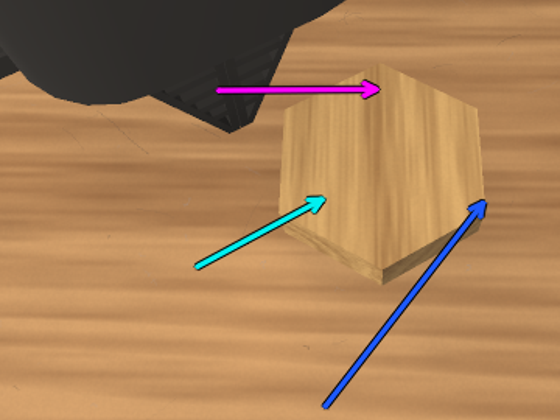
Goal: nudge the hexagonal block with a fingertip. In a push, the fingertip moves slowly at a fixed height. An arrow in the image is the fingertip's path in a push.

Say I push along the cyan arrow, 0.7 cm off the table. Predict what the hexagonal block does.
It slides along with almost no turn.
